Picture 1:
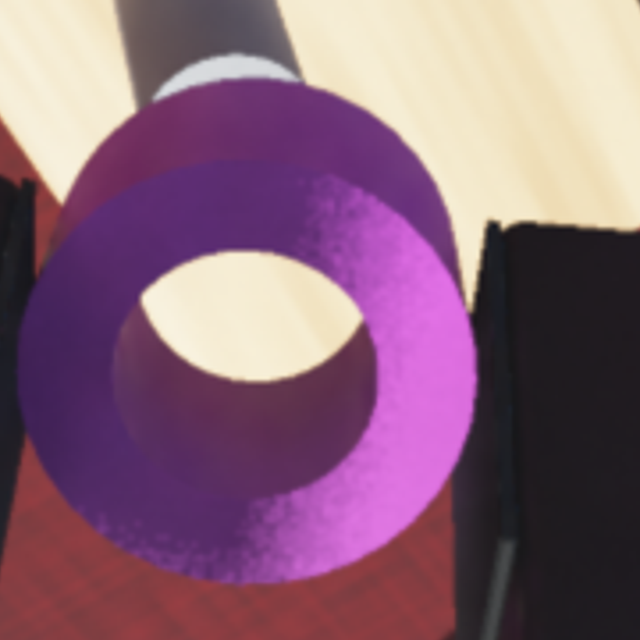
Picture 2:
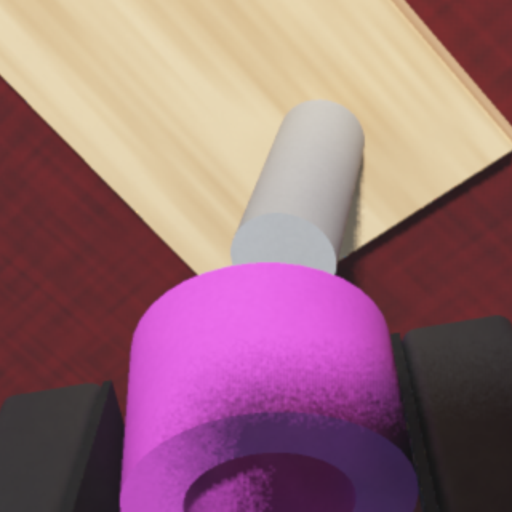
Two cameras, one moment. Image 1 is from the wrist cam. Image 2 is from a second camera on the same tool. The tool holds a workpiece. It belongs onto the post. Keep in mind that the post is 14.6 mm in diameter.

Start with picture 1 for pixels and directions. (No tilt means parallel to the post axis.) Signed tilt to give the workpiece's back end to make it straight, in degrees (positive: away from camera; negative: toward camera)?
+16°
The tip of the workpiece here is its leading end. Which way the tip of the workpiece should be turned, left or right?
It should be turned to the left.
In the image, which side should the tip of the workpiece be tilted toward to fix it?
Left
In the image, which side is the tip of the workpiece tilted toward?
Right
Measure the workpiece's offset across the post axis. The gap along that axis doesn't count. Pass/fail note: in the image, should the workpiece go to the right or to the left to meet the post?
To the right
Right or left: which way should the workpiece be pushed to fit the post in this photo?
It should be pushed to the right.
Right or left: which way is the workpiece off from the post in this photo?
It's off to the left.
